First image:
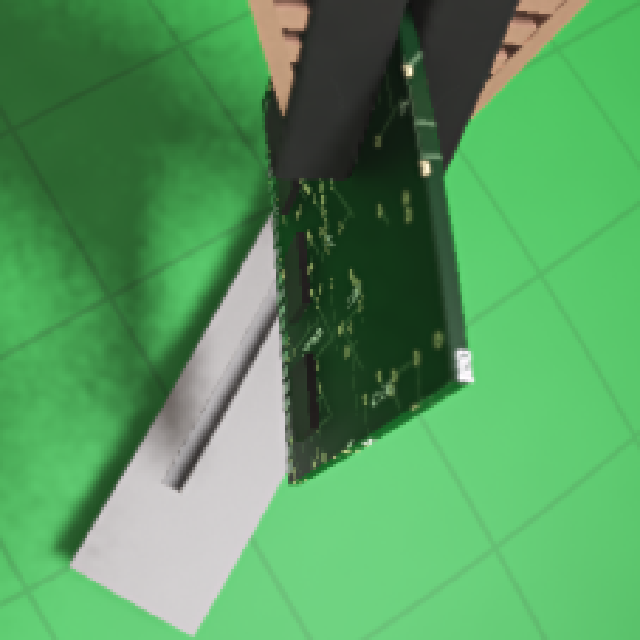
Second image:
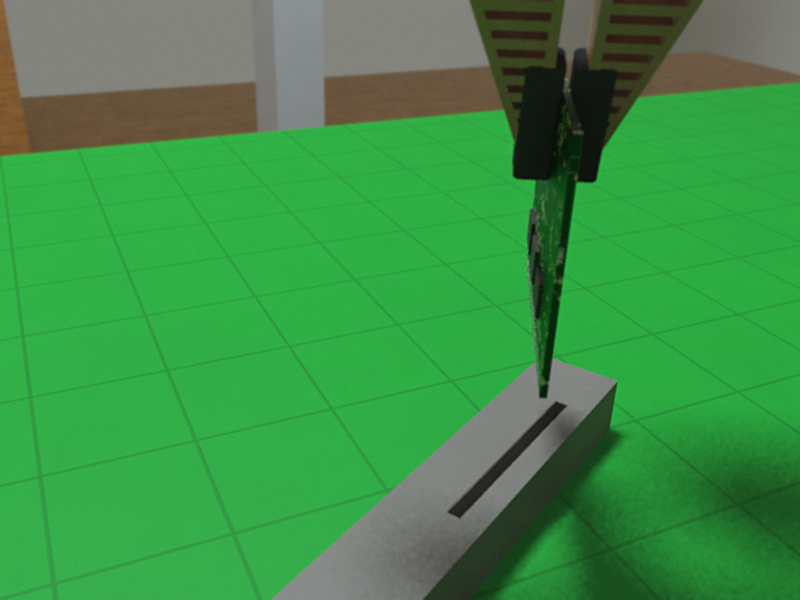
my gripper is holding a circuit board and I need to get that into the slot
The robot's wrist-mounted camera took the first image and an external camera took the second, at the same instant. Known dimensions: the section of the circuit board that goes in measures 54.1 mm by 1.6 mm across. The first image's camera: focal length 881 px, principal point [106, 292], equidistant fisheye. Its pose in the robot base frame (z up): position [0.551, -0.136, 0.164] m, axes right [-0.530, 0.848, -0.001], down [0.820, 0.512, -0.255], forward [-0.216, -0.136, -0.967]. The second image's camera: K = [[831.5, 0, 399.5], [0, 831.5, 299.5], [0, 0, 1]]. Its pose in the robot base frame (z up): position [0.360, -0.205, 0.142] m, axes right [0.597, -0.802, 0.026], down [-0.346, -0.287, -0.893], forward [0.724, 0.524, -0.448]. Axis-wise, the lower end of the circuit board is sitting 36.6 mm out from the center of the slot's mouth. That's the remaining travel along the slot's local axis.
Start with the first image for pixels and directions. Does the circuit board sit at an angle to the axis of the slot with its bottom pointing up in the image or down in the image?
Down

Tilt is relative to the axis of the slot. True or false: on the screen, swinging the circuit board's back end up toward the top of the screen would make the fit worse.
True

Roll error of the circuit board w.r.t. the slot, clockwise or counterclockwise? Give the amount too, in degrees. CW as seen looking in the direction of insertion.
Counterclockwise, 30°

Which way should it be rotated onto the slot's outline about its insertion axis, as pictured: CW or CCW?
CW

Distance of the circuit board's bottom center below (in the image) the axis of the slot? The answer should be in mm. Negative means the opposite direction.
-1
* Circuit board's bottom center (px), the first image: [281, 280]
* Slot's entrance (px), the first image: [251, 344]
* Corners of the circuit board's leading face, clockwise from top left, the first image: [262, 107], [272, 107], [299, 479], [286, 480]
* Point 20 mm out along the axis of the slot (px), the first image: [272, 318]
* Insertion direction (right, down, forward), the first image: [0.00, 0.26, 0.97]
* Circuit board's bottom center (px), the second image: [535, 325]
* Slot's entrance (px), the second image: [513, 453]
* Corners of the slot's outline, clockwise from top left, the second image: [556, 400], [567, 404], [460, 517], [447, 511]
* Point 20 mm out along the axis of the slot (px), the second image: [520, 384]
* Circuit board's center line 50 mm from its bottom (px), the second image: [561, 109]
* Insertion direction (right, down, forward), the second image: [-0.03, 0.89, 0.45]
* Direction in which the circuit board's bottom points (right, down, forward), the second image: [-0.02, 0.86, 0.52]
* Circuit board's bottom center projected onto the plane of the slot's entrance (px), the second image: [520, 456]
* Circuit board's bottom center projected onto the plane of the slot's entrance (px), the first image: [241, 337]
